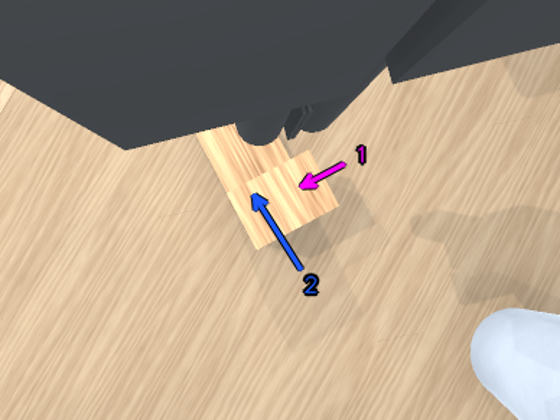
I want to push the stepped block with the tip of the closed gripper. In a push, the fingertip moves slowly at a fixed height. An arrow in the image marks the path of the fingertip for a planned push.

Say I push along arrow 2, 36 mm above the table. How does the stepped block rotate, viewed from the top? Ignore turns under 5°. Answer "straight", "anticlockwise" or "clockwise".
clockwise
